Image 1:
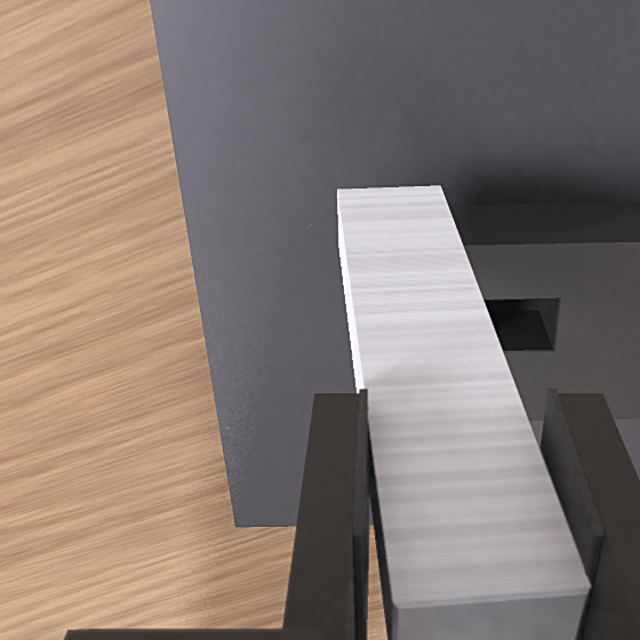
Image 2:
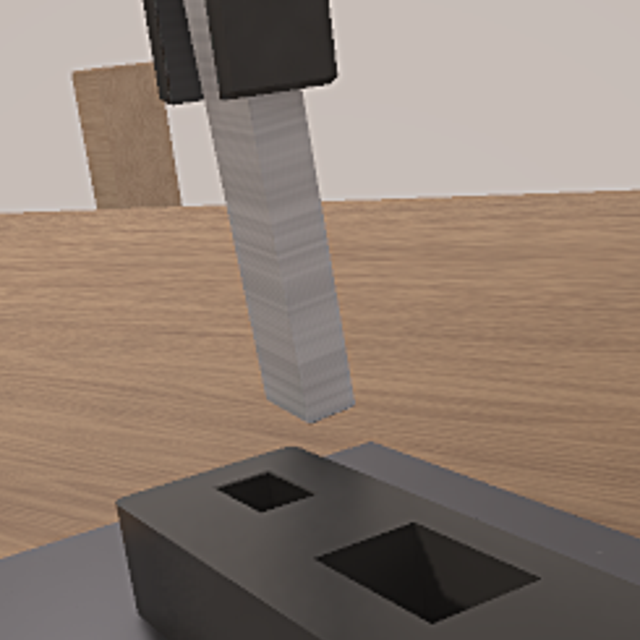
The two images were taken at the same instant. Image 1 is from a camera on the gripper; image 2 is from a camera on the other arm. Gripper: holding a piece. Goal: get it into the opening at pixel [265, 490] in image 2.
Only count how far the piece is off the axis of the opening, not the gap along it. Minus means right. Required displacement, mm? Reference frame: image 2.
9.3 mm
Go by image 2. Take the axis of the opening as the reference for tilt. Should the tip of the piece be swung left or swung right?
It should be swung left.
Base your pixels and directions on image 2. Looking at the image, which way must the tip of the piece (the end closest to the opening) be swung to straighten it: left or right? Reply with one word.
left
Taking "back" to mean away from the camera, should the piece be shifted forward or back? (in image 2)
forward
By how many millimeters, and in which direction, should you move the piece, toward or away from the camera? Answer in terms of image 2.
27.7 mm toward the camera
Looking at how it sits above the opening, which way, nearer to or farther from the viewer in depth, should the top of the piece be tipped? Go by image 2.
Away from the viewer
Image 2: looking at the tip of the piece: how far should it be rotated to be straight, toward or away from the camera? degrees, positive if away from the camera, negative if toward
-7.9°
